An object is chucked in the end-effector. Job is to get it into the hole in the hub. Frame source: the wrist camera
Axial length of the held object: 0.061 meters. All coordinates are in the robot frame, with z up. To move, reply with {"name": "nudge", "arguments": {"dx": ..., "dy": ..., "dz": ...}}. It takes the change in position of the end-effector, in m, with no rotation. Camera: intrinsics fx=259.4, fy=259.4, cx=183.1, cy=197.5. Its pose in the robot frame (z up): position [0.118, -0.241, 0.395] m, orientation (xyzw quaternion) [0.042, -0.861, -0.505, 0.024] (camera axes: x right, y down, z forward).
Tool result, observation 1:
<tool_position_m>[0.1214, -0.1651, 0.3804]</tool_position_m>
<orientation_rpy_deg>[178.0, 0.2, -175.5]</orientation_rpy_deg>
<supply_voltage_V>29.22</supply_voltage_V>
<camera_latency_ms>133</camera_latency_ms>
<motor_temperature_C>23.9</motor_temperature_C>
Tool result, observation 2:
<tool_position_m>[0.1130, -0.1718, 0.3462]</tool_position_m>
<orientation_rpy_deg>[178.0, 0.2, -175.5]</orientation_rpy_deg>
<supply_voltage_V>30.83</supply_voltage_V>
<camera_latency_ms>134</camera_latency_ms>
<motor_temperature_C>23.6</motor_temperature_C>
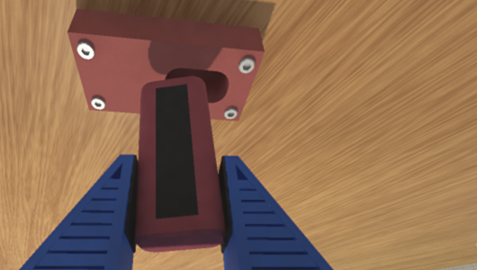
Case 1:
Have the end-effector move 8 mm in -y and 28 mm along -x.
{"name": "nudge", "arguments": {"dx": -0.0280, "dy": -0.0080, "dz": 0.0000}}
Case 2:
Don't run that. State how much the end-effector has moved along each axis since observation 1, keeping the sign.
[-0.0084, -0.0067, -0.0342]
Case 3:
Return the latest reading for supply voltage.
30.83 V
